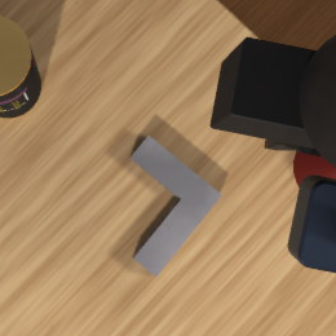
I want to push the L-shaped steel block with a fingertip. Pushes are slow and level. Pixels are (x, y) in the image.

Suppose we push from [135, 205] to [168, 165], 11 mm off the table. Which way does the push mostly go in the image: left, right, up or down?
up

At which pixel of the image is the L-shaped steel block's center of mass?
[171, 203]

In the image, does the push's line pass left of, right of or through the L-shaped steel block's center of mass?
Left of it

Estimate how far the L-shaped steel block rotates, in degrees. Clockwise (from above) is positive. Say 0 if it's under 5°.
20
